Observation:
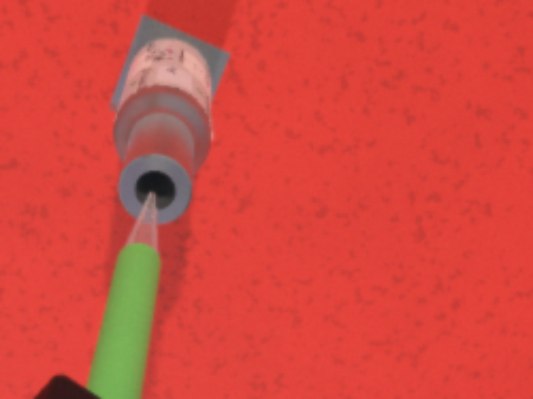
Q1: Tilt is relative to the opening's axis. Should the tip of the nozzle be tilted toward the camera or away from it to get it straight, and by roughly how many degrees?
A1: Away from the camera, 2°
